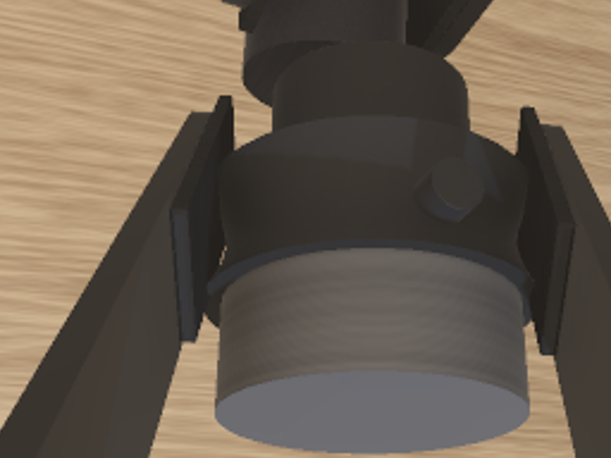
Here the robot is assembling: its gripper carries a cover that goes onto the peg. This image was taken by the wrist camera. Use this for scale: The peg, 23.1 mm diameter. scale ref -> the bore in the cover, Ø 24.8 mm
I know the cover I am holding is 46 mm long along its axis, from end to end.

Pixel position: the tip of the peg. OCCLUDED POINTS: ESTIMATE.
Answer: (323, 83)

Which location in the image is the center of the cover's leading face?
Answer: (370, 97)

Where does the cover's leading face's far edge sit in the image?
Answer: (366, 147)

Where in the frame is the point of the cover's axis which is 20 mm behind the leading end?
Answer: (371, 225)

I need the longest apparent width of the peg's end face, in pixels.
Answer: 163

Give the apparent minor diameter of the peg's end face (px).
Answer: 79

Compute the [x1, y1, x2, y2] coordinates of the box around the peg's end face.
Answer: [242, 40, 404, 119]

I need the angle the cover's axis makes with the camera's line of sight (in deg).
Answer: 57

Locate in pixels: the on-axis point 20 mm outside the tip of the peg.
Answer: (316, 215)

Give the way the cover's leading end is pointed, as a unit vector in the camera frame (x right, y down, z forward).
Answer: [-0.01, -0.91, 0.41]

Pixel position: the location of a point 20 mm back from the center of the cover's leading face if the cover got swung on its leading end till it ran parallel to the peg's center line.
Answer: (365, 231)

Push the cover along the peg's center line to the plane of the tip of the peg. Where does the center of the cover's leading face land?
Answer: (371, 85)

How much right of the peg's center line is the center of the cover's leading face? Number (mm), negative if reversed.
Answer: 6.8

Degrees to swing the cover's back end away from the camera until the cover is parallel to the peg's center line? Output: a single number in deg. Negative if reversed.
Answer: 6

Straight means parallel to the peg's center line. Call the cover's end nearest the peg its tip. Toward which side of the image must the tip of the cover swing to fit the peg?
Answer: Right

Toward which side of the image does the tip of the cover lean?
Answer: Left
